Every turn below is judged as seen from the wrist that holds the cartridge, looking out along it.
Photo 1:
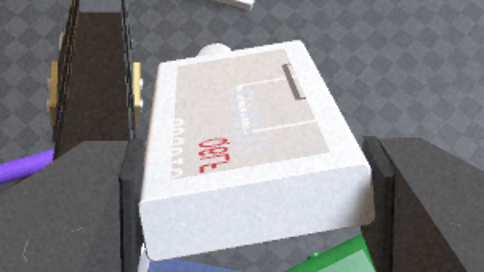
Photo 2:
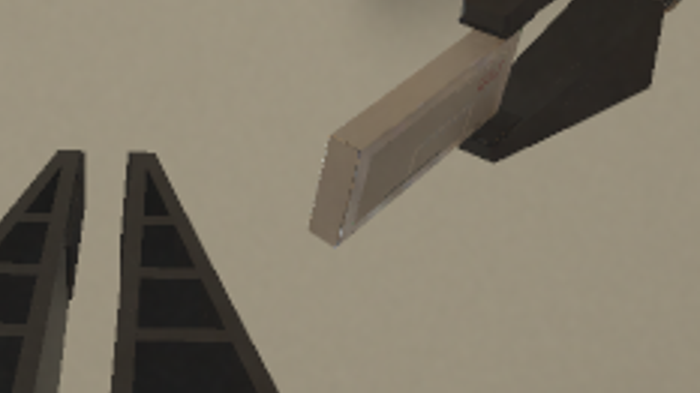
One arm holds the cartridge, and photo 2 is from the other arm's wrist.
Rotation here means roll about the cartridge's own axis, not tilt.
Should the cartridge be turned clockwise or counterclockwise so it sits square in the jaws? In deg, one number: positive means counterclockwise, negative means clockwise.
-9
